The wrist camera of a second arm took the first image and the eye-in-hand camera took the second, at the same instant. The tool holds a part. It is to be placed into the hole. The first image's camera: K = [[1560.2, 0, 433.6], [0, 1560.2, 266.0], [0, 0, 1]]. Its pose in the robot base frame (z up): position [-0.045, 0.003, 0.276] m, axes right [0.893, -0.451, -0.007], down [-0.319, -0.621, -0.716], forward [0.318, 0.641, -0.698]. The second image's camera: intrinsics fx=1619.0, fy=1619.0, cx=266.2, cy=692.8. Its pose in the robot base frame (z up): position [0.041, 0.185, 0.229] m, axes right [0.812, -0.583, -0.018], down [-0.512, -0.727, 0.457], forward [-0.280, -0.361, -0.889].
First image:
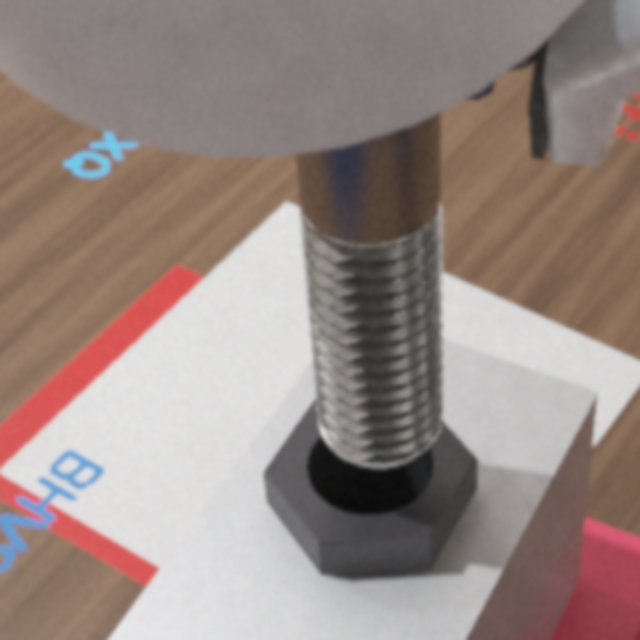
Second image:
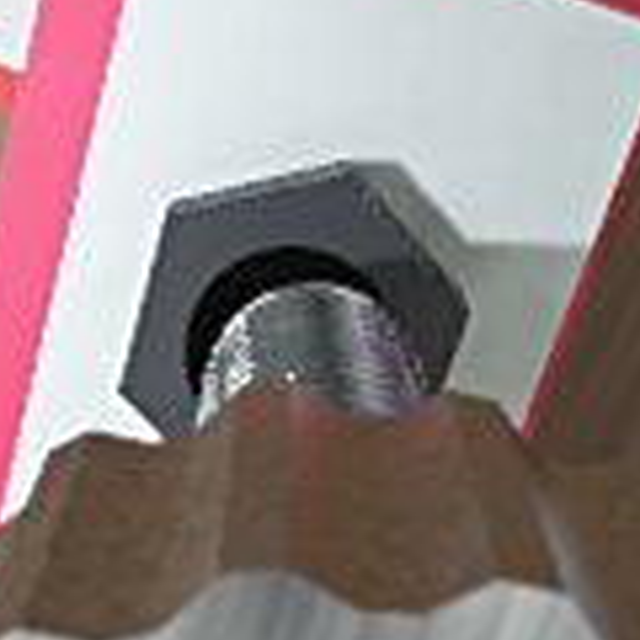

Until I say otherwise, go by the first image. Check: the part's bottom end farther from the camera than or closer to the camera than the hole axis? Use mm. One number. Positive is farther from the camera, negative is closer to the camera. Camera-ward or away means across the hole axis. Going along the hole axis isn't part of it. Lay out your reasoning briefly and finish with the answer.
The first image: tip at (380, 421), hole at (370, 464)
The second image: tip at (313, 388), hole at (291, 354)
Let g be the gap along the axis, d the offset away from the first image's camera, and s the offset to the right in the first image
s ≈ 2.0 mm
In the first image it looks 6.6 mm out along the axis: 0.62 g + 0.78 d = 6.6
In the second image it looks 3.0 mm out along the axis: 0.27 g - 0.94 d - 0.22 s = 3.0
Solving: g = 11.2 mm, d = -0.4 mm
So: -0.4
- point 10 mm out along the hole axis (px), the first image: (368, 424)
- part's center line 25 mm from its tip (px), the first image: (375, 310)
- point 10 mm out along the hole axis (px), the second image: (290, 384)
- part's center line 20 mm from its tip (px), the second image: (315, 461)
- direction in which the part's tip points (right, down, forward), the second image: [0.02, -0.46, 0.89]
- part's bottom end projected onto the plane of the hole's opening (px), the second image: (312, 355)
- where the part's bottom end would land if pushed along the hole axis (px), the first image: (383, 465)
